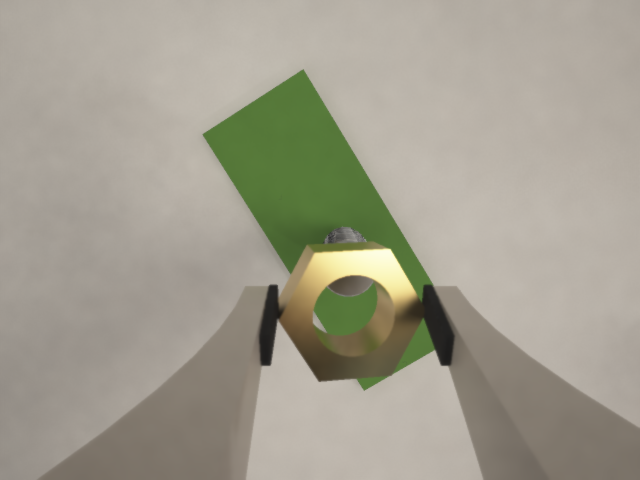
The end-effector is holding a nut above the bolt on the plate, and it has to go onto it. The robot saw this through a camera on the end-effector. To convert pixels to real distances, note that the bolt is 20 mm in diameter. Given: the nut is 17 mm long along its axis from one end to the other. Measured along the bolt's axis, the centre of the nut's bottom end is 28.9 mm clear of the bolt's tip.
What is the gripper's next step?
Swing the nut's tail end 9.3° left, pivoting on its leading end. Shift the nut 3 mm right and 4 mm up in the image. Then push it straight on.
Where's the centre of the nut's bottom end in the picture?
[341, 299]
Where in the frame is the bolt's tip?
[348, 269]
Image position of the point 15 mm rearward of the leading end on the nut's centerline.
[352, 313]
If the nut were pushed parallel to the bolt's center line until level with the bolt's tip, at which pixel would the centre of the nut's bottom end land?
[339, 279]
